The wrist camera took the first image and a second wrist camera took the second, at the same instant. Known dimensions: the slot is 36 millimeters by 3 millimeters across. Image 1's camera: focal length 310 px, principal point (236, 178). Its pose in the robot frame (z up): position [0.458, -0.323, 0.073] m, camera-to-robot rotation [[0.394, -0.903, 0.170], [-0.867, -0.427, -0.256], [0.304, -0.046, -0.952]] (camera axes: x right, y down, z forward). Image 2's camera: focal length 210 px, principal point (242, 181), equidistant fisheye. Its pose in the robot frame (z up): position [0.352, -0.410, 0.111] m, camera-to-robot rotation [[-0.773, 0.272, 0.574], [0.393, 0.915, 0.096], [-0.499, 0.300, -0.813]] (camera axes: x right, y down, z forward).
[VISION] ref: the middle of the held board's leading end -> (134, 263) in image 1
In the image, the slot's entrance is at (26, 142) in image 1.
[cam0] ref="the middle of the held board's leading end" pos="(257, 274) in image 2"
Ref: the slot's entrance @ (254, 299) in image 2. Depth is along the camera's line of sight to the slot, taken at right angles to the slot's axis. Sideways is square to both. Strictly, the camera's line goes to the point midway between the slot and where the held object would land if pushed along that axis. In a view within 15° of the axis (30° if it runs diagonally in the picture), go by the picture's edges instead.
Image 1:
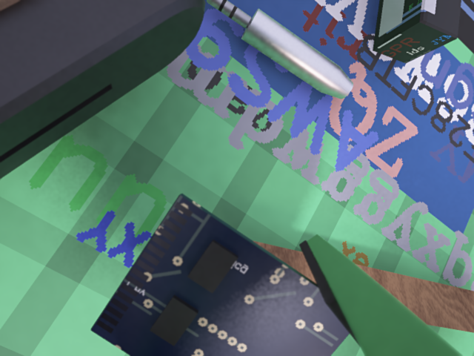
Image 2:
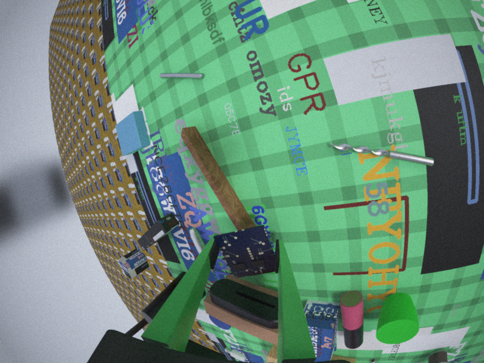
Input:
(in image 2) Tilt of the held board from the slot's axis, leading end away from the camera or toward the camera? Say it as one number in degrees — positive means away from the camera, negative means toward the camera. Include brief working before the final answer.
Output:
Leading end at (257, 274)
30 mm back along its center line: (244, 245)
If it were straight, that would be at (258, 242)
The difference has a component of 1.4 px toward the camera
At about 0.89 px/mm, that's 1.4 / 0.89 = 1.6 mm
Its tail end leans asin(1.6 / 30) = 3° that way, so its leading end points away from the camera
Answer: 3
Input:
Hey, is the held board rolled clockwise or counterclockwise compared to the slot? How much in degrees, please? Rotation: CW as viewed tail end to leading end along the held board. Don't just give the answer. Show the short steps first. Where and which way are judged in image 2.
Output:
Across its leading end, its midline runs from (235, 277) to (280, 270)
Matched to the slot, that would run from (238, 271) to (278, 277)
So it's rolled about 23° counterclockwise
Answer: 23 degrees counterclockwise
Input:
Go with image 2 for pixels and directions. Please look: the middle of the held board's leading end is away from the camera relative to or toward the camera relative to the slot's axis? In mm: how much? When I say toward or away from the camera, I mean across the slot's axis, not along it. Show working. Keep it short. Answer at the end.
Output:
Image 2: leading end at (257, 274), slot at (254, 299)
Image 1: leading end at (134, 263), slot at (26, 142)
Let g be the gap along the axis, d the offset away from image 2's camera, and s the offset to the right in image 2
s ≈ 1.5 mm
In image 2 it looks 19.5 mm out along the axis: 0.62 g + 0.79 d - 0.01 s = 19.5
In image 1 it looks 28.8 mm out along the axis: 0.96 g + 0.24 d + 0.16 s = 28.8
Solving: g = 29.3 mm, d = 1.7 mm
Answer: 1.7 mm away
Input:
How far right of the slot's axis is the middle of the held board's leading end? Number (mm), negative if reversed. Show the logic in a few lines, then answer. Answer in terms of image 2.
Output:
Leading end at (257, 274), slot at (254, 299)
Gap along the axis ≈ 29.4 mm
Pushed straight in, it lands at (256, 298)
Its miss has a component of 1.9 px right
Scale that way ≈ 1.21 px/mm
Offset = 1.9 / 1.21 = 1.6 mm
Answer: 1.6
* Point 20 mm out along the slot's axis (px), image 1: (103, 226)
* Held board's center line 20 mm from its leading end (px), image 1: (217, 318)
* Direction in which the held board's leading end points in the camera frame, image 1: [-0.83, -0.56, -0.04]
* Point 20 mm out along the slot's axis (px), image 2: (255, 284)
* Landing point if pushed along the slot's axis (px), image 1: (27, 146)
